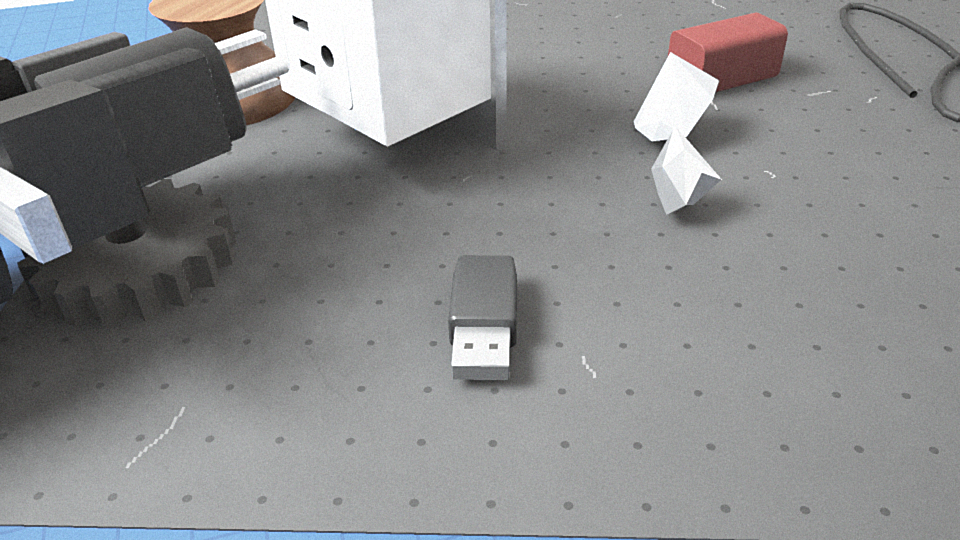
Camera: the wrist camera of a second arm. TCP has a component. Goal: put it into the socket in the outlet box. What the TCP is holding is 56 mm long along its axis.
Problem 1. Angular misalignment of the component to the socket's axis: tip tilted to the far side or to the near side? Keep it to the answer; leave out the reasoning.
near side

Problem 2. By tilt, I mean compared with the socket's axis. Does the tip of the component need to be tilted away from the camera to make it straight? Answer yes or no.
yes

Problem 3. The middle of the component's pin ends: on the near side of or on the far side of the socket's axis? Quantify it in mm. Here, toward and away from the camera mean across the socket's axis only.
far side, 0.4 mm

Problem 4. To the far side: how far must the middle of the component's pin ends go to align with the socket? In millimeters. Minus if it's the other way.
-0.4

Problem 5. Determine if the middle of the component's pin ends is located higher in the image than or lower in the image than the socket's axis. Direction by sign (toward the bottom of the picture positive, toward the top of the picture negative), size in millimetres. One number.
-1.0

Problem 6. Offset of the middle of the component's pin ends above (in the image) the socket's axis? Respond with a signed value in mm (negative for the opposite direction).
1.0

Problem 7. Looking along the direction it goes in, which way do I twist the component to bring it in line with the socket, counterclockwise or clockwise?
Twist it 9° clockwise.

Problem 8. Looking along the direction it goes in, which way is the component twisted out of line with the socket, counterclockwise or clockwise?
It's twisted 9° counterclockwise out of line.
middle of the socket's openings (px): (314, 50)
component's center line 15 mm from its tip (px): (225, 78)
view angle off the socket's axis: 61°
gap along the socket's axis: 11.7 mm
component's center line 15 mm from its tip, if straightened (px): (227, 77)
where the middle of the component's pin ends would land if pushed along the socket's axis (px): (312, 47)
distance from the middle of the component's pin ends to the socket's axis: 1.0 mm
